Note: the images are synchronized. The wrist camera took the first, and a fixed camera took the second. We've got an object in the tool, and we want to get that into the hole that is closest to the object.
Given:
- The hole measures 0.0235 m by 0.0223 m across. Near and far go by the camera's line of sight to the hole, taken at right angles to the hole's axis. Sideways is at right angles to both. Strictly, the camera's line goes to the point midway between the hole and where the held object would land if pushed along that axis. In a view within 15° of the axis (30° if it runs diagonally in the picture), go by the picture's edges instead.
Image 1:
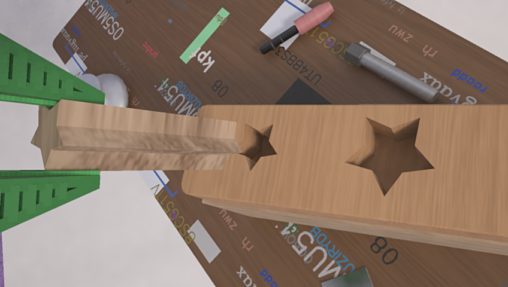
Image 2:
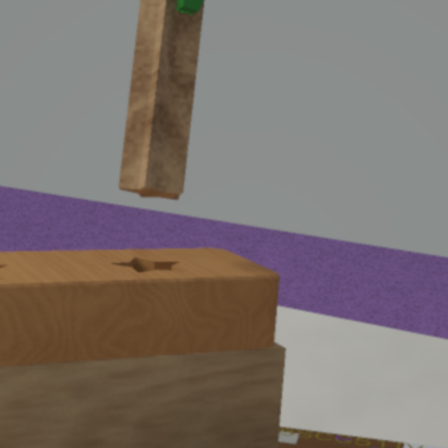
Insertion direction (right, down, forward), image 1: [0.45, 0.29, 0.85]
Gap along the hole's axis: 2.09 cm
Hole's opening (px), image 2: (149, 265)
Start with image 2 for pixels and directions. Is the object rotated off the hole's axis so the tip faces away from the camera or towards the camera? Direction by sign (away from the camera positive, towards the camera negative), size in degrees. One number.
-17
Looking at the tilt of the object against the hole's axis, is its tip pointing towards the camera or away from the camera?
Towards
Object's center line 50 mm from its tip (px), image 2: (171, 34)
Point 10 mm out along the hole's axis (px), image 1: (244, 138)
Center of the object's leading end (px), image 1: (224, 143)
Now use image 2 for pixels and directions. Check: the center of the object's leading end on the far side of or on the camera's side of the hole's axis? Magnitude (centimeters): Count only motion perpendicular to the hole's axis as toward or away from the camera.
Far side, 0.61 cm
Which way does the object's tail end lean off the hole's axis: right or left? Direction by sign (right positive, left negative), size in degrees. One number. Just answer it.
3
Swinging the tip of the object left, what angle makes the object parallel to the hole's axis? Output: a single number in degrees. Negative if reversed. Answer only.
-3
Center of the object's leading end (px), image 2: (153, 194)
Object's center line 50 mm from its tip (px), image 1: (114, 136)
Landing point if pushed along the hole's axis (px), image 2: (149, 261)
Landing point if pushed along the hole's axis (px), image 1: (248, 156)
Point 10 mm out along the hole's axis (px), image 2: (150, 232)
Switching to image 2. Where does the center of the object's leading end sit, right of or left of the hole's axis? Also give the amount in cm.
0.00 cm
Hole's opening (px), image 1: (255, 144)
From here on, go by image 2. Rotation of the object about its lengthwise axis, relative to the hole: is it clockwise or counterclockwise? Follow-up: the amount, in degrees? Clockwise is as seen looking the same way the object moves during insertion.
Clockwise, 1°
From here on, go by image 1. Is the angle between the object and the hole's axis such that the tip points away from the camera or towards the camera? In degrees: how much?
Towards, 3°
